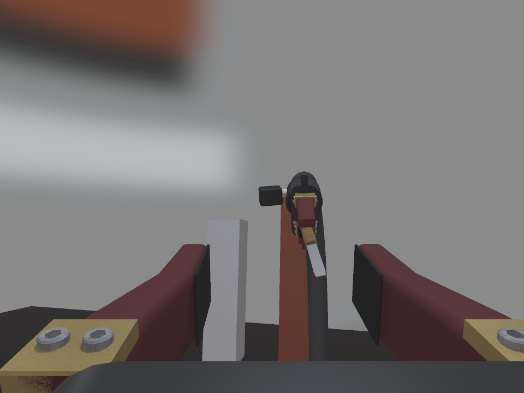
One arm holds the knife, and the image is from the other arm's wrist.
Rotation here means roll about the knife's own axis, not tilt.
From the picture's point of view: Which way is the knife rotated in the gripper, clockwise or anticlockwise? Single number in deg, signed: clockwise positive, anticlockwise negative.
-10
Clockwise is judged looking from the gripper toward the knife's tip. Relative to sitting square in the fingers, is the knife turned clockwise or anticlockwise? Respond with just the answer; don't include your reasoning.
clockwise
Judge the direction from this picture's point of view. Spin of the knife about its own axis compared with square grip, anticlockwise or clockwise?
anticlockwise
